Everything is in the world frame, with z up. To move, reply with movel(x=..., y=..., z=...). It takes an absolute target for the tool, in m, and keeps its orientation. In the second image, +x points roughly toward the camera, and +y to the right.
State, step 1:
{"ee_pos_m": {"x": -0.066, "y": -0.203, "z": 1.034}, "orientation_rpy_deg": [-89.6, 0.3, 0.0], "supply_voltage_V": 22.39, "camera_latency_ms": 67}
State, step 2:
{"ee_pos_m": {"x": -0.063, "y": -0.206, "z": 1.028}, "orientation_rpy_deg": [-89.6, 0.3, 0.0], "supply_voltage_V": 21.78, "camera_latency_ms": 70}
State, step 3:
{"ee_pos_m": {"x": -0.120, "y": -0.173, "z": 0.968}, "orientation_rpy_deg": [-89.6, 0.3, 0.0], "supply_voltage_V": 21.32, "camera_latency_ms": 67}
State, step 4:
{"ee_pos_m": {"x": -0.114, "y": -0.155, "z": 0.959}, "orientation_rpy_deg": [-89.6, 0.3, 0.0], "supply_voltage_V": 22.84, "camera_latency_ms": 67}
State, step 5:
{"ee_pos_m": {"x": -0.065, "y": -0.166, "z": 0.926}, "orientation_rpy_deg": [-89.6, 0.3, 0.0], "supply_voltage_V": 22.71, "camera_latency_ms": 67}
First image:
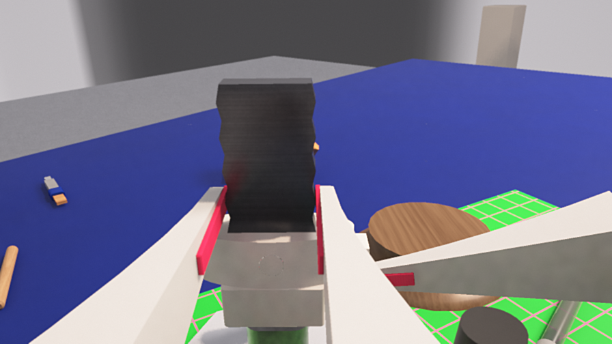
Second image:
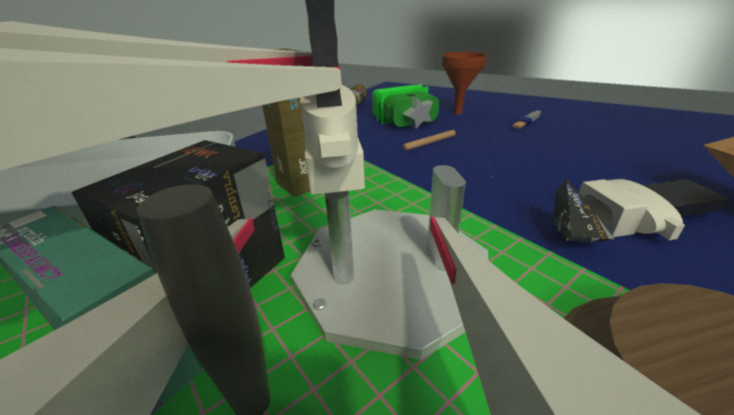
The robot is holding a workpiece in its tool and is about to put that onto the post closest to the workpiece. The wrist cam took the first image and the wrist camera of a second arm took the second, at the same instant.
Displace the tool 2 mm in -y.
movel(x=-0.065, y=-0.168, z=0.926)
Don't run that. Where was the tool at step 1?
{"x": -0.066, "y": -0.203, "z": 1.034}
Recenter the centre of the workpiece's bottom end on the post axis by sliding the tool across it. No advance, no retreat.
movel(x=-0.065, y=-0.166, z=0.926)
